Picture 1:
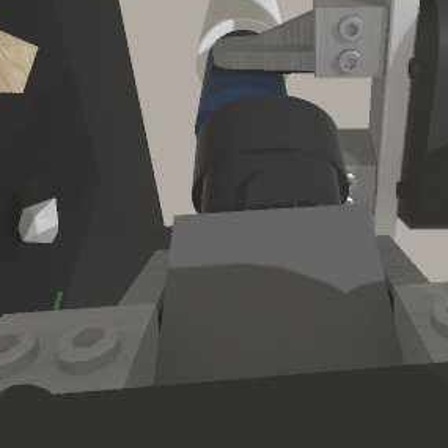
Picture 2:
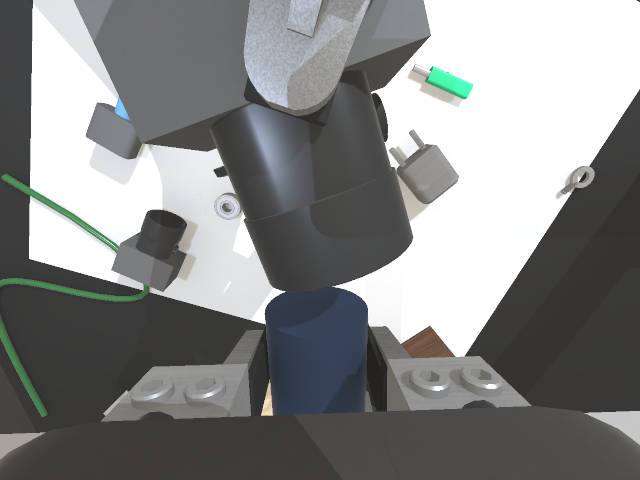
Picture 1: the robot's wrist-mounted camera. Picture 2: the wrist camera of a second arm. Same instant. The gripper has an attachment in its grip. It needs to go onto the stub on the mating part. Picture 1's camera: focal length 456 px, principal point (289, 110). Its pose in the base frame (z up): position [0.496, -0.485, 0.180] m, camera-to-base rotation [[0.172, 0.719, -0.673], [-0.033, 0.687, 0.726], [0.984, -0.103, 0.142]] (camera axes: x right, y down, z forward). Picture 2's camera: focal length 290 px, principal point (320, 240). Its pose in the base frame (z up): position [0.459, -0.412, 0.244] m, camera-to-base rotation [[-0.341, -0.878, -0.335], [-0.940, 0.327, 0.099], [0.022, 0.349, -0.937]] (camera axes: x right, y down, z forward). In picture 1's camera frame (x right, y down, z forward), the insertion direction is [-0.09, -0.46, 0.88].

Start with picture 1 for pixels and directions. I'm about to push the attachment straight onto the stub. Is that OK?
No. Tilt the attachment's back end 18° nearer to the camera, pivoting on its leading end. Move the attachment 5.3 mm to the left and 5.0 mm further from the camera. Then push it straight on.
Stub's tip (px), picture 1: (244, 131)
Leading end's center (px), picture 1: (268, 144)
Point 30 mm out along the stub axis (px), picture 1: (246, 210)
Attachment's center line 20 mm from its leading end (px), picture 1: (272, 227)
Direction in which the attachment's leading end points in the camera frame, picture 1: [-0.07, -0.71, 0.70]
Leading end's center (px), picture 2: (338, 254)
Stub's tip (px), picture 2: (316, 307)
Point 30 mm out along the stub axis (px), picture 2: (313, 180)
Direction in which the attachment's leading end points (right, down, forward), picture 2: [0.32, 0.92, 0.24]
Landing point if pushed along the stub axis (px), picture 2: (338, 318)
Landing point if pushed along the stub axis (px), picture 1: (265, 112)
